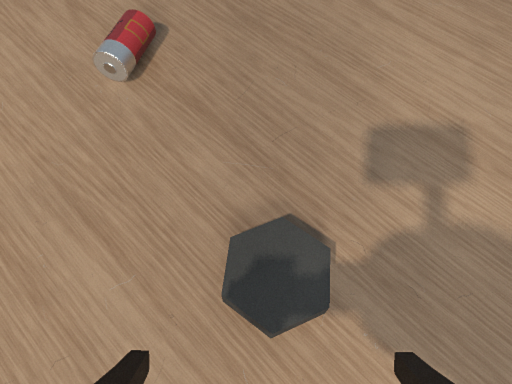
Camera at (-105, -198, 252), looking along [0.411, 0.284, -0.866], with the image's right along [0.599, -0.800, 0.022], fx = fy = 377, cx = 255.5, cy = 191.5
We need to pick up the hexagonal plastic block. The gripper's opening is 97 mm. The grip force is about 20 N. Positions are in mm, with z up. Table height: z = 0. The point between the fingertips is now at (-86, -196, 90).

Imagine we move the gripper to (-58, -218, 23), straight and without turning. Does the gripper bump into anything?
No.

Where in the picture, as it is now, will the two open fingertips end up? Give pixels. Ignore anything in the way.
(240, 355) and (411, 356)

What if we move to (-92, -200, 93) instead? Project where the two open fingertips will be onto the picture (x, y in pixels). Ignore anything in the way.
(143, 379) and (399, 381)

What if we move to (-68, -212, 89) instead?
(209, 346) and (448, 348)

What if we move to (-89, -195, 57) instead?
(158, 372) and (365, 374)
